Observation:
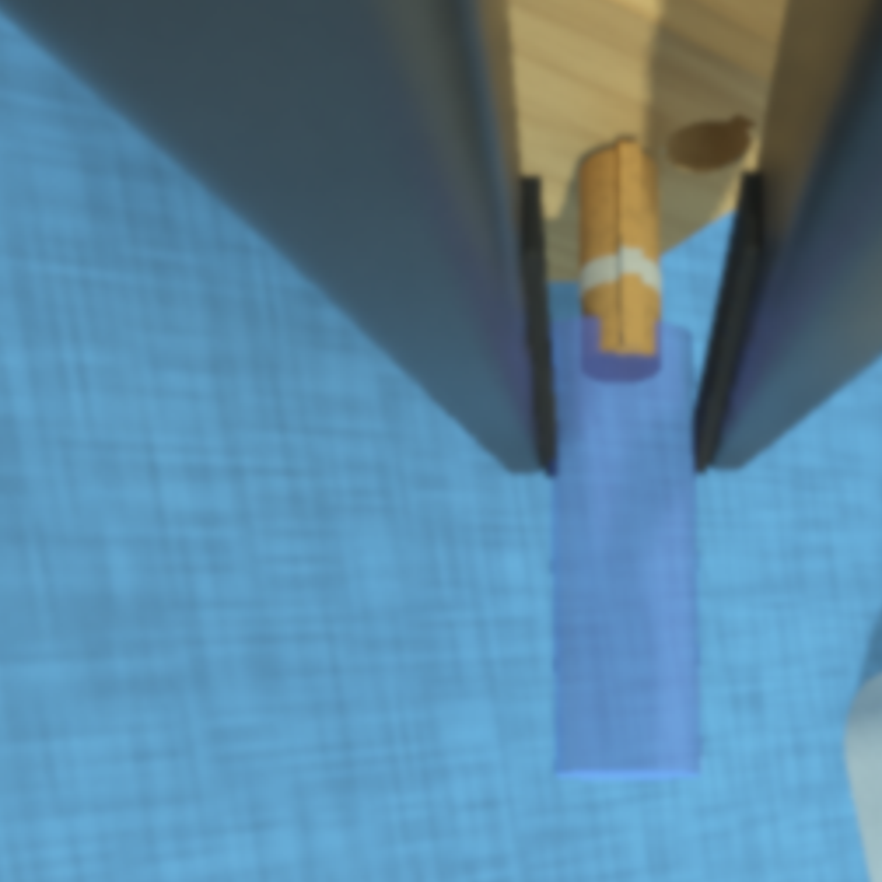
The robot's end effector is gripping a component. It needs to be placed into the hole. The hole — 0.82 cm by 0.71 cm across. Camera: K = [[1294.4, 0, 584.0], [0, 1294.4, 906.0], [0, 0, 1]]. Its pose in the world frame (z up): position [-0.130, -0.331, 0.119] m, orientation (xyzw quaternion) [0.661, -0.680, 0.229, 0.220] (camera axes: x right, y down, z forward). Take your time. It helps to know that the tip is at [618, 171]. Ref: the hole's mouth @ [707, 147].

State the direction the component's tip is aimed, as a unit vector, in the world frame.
[1.00, -0.01, 0.00]
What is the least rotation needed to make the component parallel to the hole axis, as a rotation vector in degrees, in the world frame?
[0, 0, 1]
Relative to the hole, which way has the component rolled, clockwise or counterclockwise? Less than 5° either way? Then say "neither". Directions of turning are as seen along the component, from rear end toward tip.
Counterclockwise
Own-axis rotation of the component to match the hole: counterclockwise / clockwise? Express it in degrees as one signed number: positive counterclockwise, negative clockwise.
-27
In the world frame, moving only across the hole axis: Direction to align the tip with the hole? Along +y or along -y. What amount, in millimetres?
5.2 mm -y
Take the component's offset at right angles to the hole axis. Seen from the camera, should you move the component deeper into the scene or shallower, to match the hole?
Shallower
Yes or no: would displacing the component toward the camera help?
Yes
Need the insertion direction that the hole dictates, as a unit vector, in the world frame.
[1.00, 0.00, 0.00]
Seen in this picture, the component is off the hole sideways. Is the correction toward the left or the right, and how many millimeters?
Toward the right, 7.6 mm
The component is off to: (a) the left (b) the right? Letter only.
a
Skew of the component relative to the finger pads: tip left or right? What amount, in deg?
0°
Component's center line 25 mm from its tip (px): [623, 463]
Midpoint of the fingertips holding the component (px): [624, 449]
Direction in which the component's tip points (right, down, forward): [-0.02, -1.00, 0.01]
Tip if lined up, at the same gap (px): [708, 159]
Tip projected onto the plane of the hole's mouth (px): [617, 159]
